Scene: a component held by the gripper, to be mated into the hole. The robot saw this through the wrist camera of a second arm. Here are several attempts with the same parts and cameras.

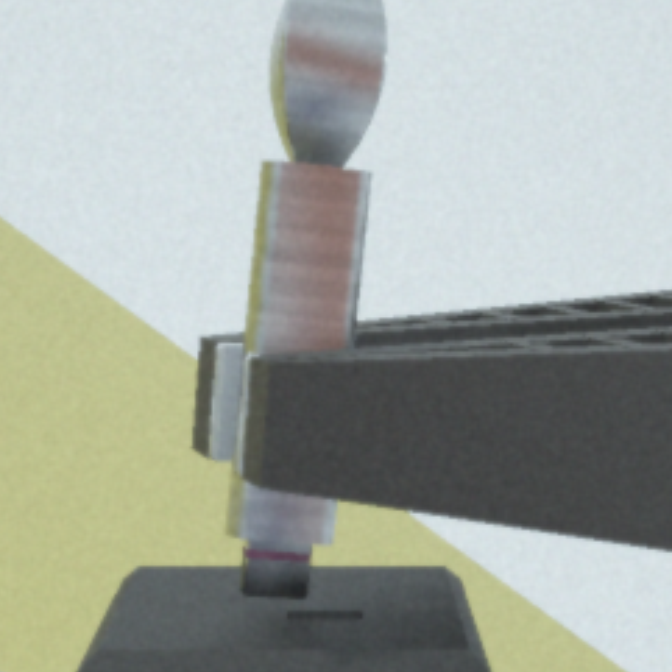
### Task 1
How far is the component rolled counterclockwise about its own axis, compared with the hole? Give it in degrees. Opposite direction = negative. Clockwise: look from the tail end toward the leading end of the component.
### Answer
+12

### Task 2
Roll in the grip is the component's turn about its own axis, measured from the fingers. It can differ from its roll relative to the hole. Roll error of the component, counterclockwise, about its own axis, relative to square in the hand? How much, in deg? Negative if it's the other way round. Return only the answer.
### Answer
-11

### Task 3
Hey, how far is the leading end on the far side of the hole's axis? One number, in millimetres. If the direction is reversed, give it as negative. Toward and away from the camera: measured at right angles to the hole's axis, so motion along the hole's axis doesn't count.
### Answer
+1.7

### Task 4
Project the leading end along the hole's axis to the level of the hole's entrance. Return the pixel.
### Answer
[272, 610]

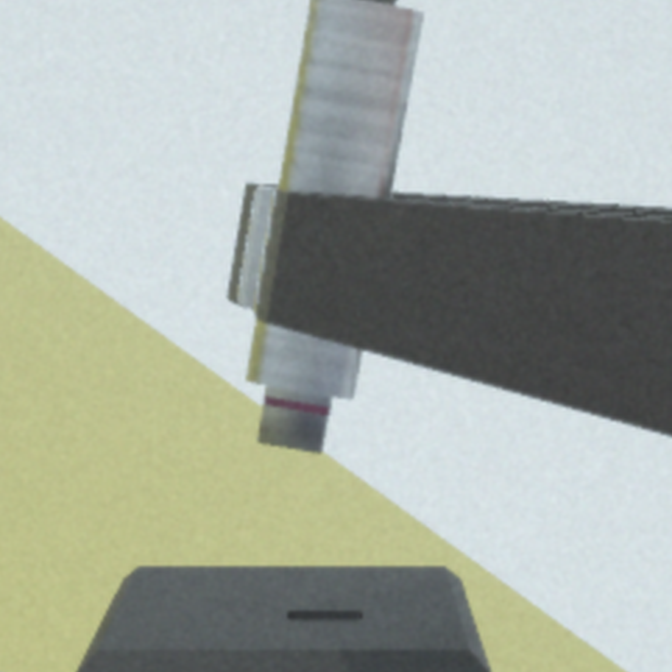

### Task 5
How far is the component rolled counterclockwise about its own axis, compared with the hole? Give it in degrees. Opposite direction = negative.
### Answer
+1

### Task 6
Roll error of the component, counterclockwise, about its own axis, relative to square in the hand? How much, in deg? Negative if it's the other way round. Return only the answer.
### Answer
-13

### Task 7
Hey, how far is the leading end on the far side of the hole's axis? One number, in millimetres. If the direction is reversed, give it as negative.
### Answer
+0.7

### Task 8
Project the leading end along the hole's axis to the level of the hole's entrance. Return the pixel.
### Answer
[290, 613]

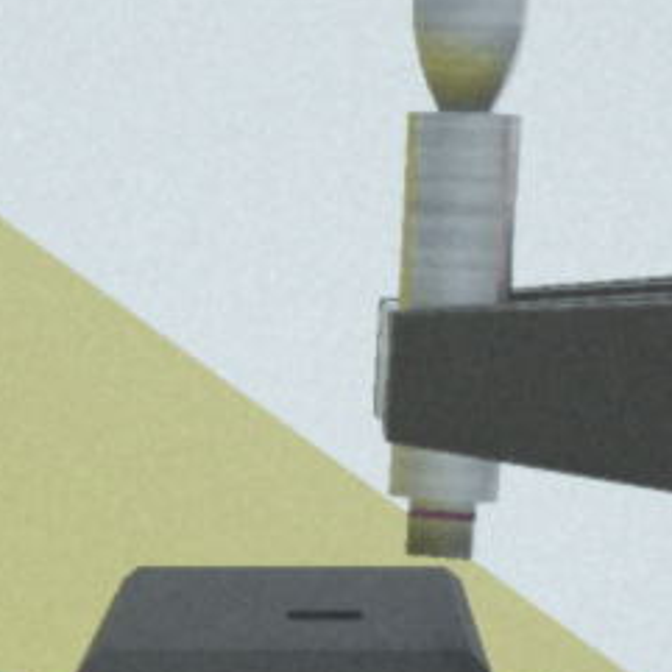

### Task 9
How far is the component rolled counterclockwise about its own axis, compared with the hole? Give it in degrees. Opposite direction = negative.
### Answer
-11

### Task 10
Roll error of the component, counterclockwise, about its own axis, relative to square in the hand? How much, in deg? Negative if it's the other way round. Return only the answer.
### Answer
-13

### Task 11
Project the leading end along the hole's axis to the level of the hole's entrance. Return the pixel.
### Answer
[439, 615]

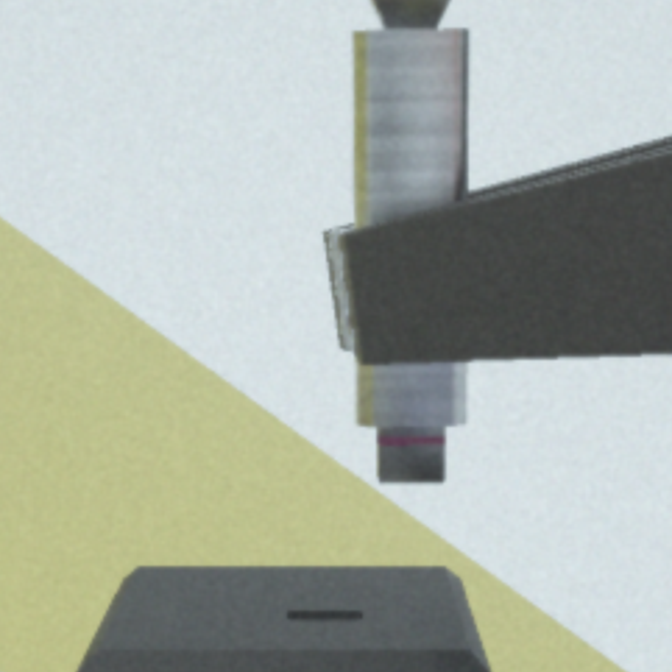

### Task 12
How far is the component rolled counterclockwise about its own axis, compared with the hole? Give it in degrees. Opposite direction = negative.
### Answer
+2

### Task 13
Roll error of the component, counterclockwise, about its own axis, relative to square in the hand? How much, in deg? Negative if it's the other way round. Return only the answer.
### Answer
-4

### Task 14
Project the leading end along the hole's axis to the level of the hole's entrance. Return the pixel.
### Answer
[410, 615]

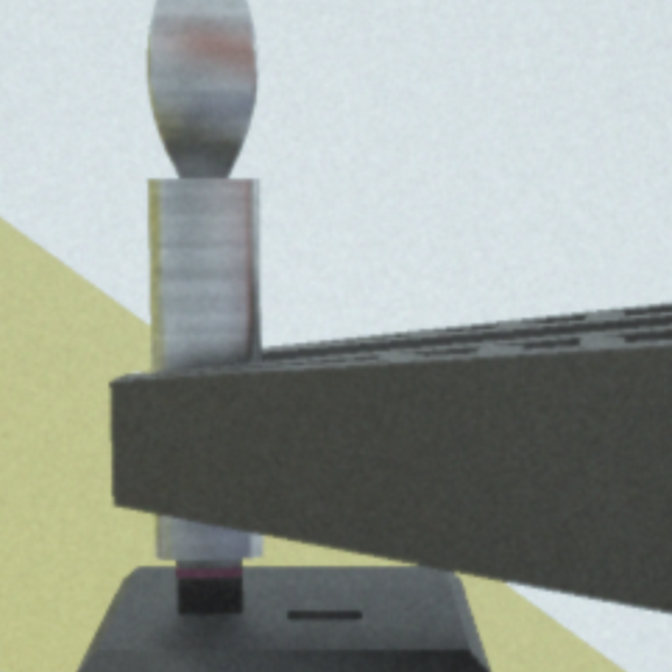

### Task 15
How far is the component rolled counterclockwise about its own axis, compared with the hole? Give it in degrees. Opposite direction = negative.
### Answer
+6

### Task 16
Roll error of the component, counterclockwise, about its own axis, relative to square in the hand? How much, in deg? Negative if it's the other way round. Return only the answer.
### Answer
+16

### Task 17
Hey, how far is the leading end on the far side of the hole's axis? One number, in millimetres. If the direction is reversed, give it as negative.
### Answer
+1.2

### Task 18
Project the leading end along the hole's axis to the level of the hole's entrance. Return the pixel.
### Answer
[210, 612]

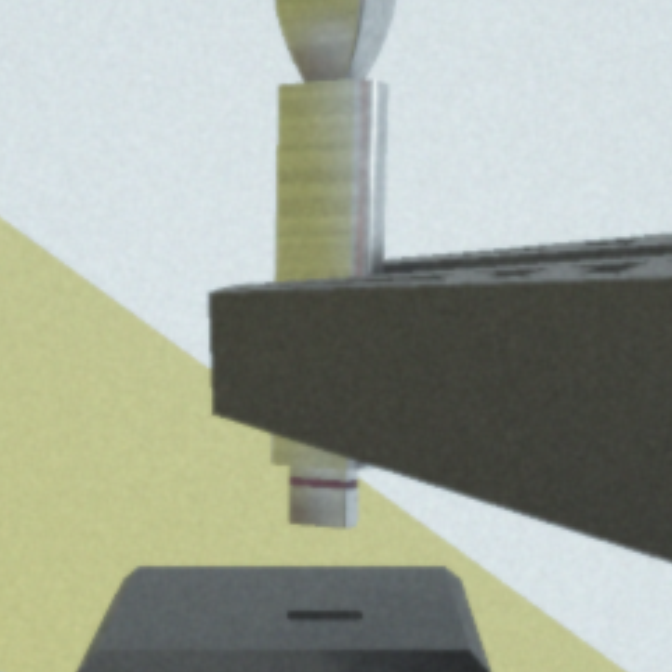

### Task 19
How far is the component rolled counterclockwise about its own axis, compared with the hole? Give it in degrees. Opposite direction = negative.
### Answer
-30

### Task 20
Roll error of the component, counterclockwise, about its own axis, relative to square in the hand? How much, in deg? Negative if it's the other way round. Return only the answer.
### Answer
0

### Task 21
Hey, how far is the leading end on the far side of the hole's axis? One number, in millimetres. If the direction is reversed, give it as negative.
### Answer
0.0

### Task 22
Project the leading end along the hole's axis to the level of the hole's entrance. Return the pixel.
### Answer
[322, 615]
